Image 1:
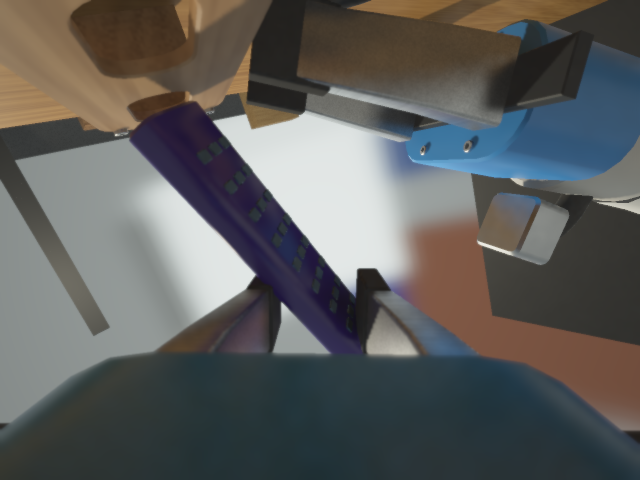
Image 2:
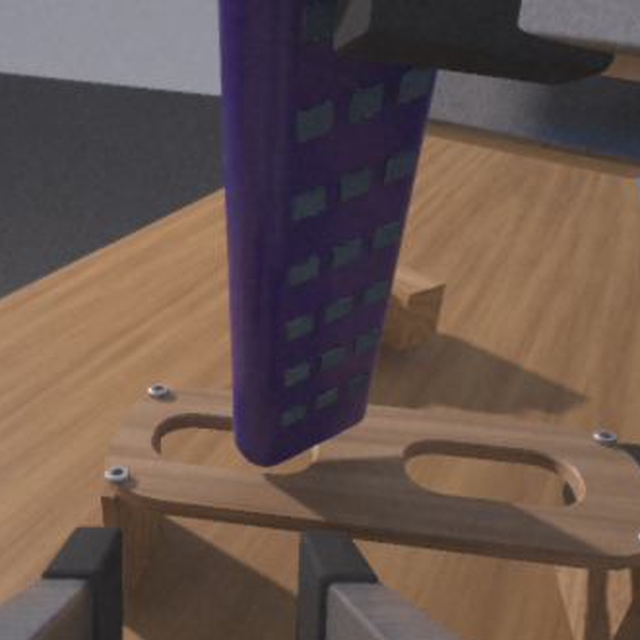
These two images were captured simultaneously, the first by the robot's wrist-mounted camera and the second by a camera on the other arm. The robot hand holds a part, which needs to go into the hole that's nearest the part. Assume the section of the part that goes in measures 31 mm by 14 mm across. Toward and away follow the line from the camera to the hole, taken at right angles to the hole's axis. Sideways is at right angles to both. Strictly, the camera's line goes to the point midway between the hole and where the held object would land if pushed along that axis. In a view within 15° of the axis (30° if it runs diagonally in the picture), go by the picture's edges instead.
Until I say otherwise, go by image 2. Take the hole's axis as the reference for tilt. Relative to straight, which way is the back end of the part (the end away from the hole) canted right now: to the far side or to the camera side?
Camera side

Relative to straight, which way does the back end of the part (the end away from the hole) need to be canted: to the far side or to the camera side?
Far side

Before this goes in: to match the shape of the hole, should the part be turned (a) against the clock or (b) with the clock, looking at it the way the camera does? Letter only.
b

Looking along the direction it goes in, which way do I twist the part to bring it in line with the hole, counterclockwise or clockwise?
Twist it 40° clockwise.

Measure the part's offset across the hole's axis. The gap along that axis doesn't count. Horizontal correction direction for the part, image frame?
left

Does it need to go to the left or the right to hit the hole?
left

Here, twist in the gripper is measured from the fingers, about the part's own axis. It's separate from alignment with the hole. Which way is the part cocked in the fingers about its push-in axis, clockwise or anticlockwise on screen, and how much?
anticlockwise, 11°

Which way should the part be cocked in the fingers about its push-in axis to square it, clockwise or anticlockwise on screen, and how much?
clockwise, 11°

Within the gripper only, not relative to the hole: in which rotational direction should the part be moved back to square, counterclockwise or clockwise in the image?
Clockwise
